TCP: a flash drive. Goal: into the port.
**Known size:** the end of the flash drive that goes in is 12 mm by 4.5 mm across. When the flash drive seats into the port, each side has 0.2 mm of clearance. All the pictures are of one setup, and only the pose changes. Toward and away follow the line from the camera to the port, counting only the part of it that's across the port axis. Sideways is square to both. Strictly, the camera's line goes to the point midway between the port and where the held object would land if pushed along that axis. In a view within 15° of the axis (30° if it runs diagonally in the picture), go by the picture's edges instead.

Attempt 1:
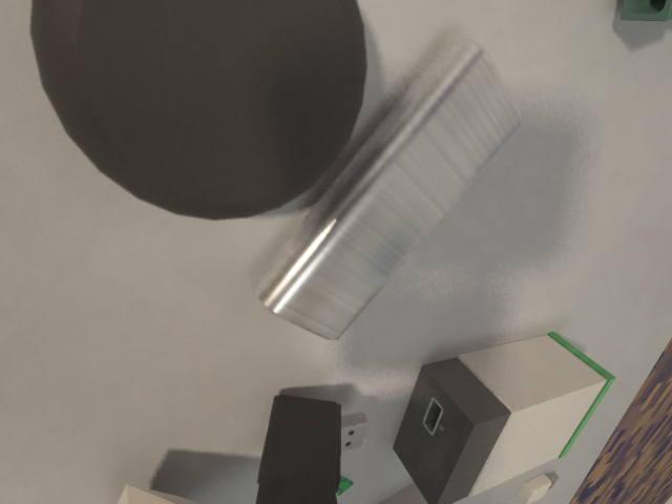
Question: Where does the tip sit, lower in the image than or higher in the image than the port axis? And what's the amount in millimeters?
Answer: higher, 2.6 mm

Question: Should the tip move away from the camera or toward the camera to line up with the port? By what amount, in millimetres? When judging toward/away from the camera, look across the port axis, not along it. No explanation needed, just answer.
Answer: away, 1.4 mm

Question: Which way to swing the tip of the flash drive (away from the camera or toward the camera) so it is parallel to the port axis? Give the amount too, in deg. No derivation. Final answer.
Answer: away, 2°

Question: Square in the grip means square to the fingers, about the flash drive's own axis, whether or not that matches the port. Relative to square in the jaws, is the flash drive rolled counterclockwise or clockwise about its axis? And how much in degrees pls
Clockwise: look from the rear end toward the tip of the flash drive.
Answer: 0°

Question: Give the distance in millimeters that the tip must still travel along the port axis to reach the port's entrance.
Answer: 29.9 mm

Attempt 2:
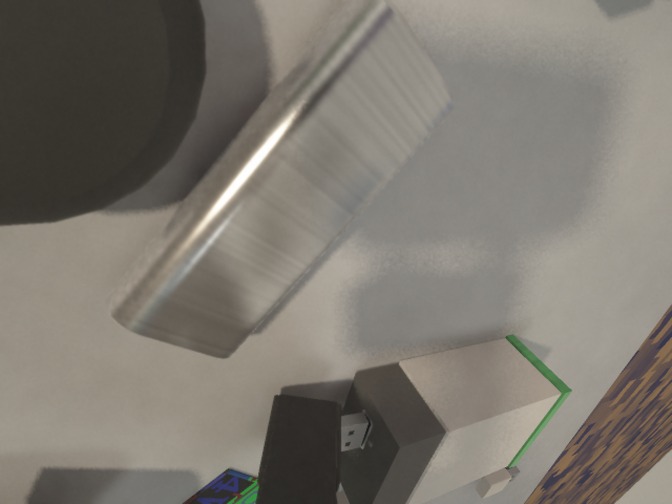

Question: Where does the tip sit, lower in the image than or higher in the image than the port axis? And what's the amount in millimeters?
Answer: 0.0 mm

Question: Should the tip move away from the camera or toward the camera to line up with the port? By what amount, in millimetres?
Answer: 0.0 mm

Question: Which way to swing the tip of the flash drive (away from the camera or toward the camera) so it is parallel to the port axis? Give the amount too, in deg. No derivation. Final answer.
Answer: away, 1°

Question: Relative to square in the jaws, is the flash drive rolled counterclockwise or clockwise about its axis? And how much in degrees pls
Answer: 0°

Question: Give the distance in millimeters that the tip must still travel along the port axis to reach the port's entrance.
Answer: 0.4 mm

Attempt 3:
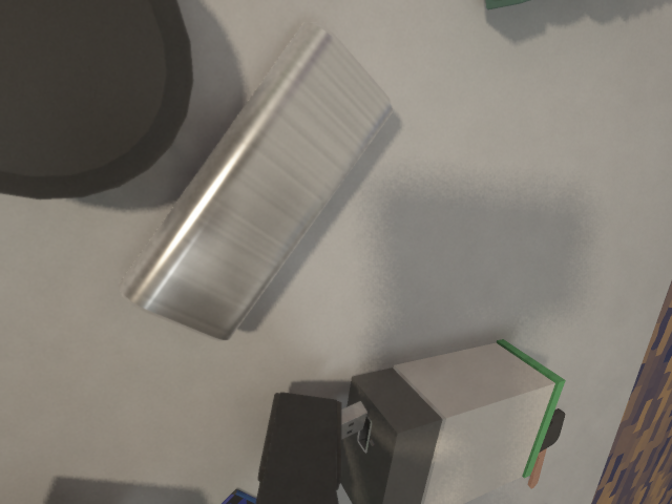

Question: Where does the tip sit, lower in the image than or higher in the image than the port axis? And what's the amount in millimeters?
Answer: higher, 5.1 mm

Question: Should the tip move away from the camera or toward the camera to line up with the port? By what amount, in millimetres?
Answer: away, 6.3 mm

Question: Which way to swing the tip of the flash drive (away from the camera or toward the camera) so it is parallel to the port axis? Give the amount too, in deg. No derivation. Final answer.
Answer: away, 9°

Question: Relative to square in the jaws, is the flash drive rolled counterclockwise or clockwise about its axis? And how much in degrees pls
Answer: clockwise, 11°

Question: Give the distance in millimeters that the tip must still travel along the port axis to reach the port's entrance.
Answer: 2.5 mm

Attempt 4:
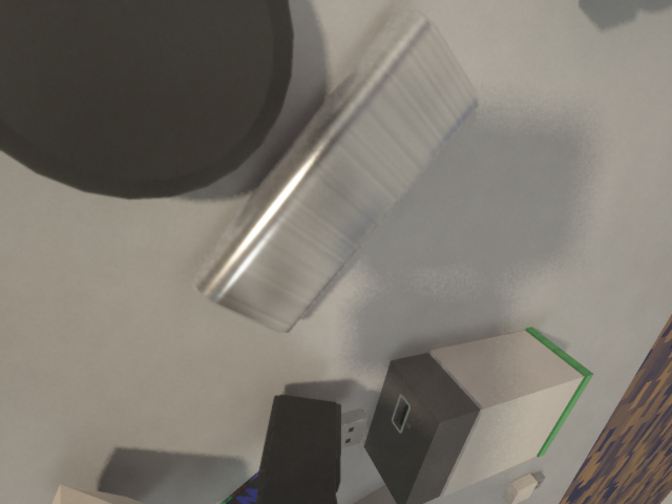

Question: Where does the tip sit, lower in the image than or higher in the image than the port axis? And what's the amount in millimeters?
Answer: 0.0 mm

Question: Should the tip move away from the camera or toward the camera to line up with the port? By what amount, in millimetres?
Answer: 0.0 mm

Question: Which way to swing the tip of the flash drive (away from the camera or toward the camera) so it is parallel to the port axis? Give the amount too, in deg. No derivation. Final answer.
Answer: 0°

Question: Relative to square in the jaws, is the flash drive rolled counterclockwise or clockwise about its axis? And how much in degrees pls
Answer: 0°

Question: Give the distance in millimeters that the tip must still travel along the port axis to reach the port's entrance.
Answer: 16.3 mm
